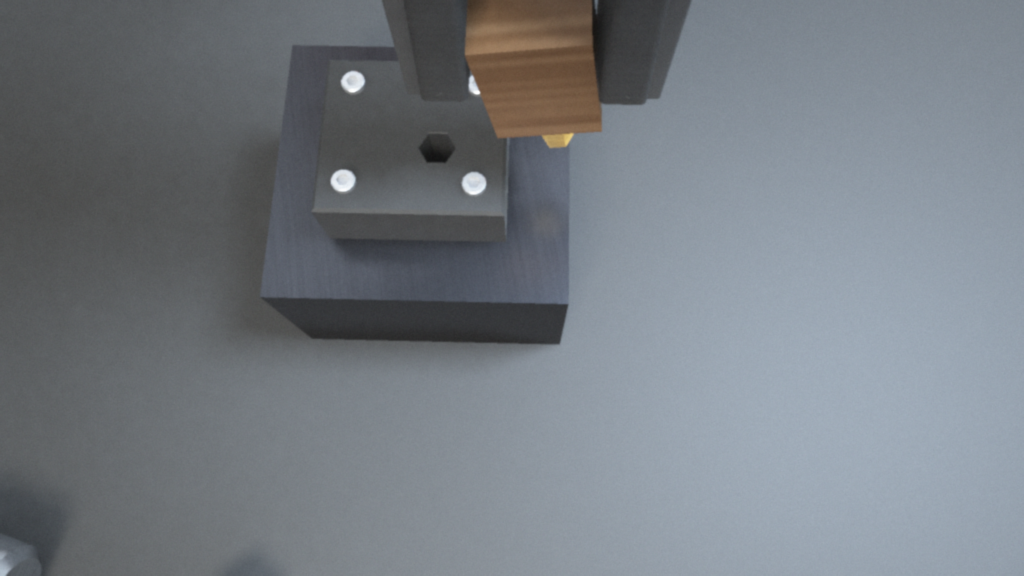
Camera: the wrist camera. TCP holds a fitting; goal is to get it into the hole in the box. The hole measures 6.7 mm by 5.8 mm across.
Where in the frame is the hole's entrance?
(437, 147)
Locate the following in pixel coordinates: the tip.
(557, 135)
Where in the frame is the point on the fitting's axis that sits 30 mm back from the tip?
(533, 33)
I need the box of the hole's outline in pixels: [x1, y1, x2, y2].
[419, 133, 454, 162]
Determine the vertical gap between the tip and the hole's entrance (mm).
2.7 mm
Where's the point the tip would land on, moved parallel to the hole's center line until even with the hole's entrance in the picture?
(557, 142)
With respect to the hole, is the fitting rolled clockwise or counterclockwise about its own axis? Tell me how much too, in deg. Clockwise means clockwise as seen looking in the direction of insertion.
Counterclockwise, 1°
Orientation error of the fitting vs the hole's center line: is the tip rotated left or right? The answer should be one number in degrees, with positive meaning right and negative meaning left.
9
